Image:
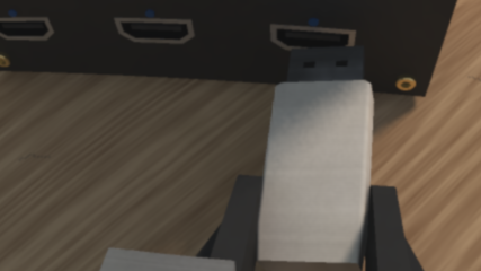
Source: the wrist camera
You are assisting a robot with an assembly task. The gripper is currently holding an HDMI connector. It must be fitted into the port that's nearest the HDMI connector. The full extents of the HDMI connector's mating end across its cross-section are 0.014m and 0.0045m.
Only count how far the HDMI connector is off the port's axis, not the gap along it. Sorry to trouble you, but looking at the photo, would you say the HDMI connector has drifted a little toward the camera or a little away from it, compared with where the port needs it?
toward
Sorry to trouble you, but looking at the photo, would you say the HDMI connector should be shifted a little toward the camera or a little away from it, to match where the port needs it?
away
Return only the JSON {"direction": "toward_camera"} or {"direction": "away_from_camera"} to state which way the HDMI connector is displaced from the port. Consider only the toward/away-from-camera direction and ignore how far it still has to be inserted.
{"direction": "toward_camera"}
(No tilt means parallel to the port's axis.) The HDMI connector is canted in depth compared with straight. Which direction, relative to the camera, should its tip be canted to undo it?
Away from the camera
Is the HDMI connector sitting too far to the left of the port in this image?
No
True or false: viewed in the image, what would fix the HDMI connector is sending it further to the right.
False
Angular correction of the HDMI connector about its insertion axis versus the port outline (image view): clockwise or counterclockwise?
clockwise
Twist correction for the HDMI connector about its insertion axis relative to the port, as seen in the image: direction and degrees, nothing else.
clockwise 12.1°
